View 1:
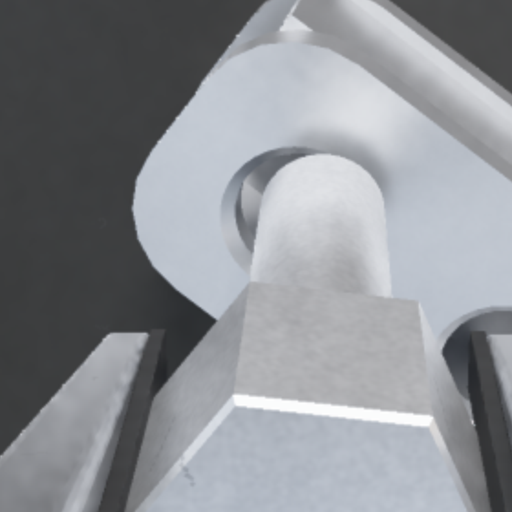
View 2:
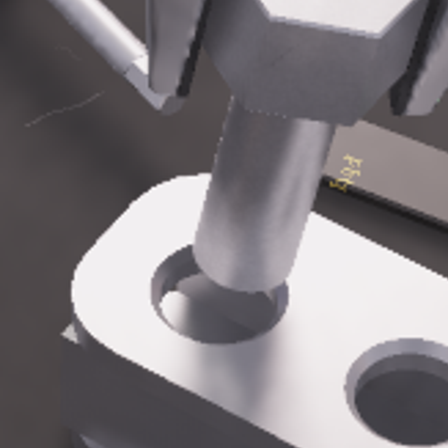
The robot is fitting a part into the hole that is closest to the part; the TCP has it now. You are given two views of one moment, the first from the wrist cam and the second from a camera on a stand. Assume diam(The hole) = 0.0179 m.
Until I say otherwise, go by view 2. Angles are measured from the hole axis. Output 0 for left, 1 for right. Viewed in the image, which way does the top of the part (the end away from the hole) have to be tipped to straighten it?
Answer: 0
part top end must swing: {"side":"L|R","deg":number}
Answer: {"side":"L","deg":8}
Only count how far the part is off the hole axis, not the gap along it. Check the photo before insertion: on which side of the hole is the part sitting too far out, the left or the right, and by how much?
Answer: The right, 2.8 mm
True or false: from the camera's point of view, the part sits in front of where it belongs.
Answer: False
